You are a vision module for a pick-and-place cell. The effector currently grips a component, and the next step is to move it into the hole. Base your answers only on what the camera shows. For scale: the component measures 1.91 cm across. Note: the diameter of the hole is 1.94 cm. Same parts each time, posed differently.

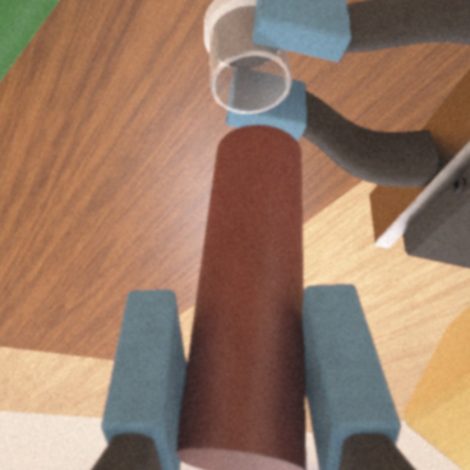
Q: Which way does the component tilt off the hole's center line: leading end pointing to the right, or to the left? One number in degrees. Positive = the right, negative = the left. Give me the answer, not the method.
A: 6.6

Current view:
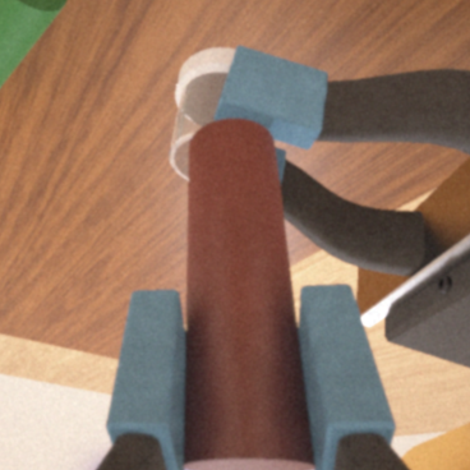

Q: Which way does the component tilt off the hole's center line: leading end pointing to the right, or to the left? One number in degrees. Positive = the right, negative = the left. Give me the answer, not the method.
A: -6.5

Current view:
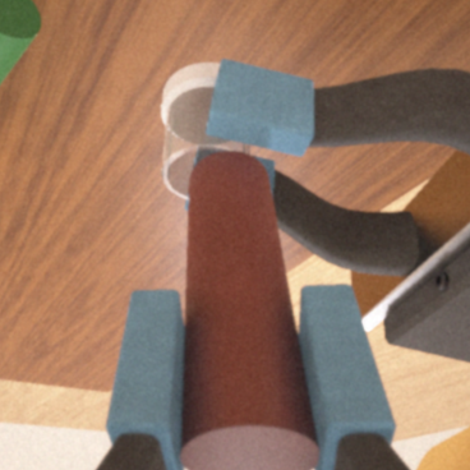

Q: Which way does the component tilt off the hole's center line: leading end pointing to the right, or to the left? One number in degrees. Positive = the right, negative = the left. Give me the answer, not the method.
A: -1.4

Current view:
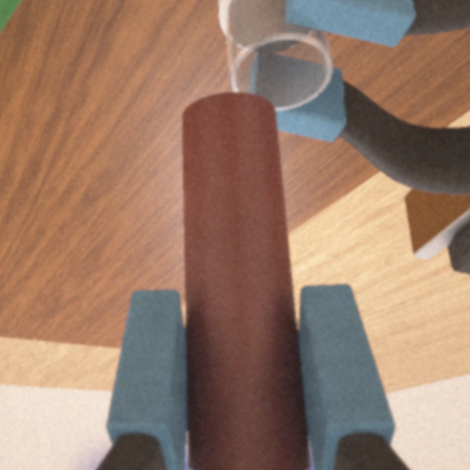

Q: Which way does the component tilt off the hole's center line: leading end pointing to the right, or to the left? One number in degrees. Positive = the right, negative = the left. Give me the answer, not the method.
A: 0.7

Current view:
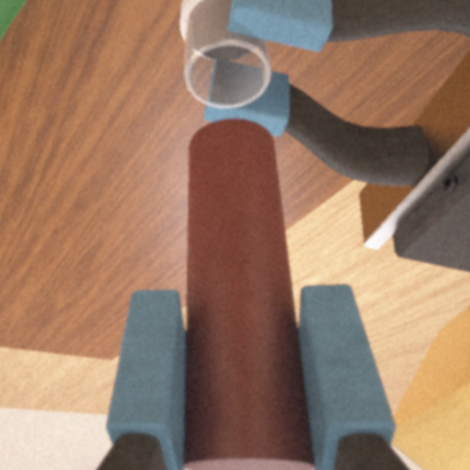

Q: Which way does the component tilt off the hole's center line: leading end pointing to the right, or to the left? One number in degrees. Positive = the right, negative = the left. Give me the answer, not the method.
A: 0.0

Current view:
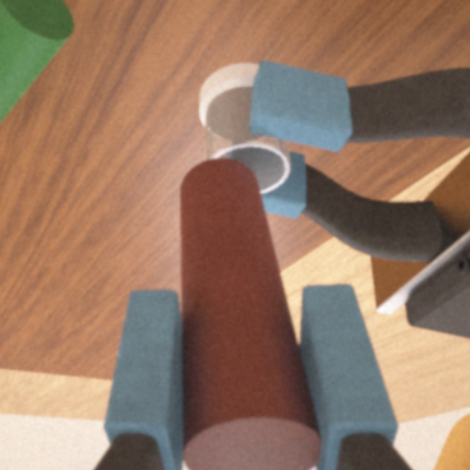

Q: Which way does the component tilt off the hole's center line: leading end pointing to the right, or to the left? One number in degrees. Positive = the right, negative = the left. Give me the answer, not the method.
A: -3.9

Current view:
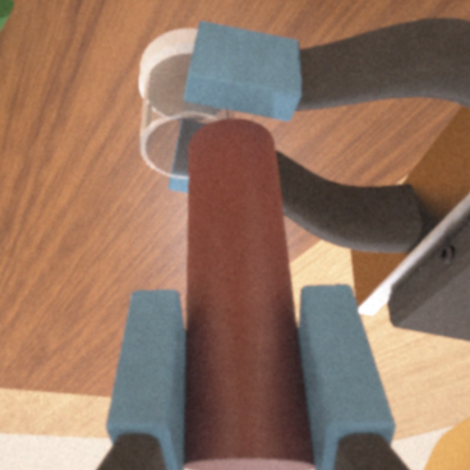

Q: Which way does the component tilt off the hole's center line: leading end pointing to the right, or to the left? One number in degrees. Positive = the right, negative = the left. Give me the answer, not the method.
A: 0.8

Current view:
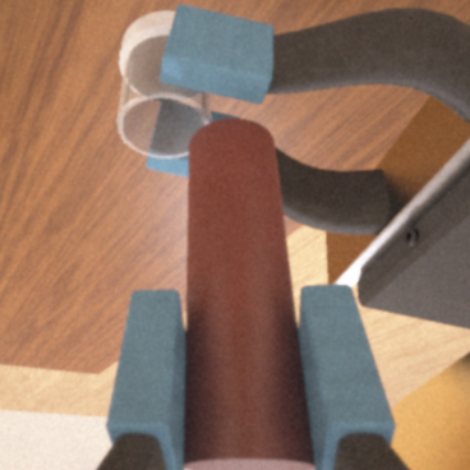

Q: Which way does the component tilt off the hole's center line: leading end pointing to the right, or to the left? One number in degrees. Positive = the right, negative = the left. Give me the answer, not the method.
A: 0.0
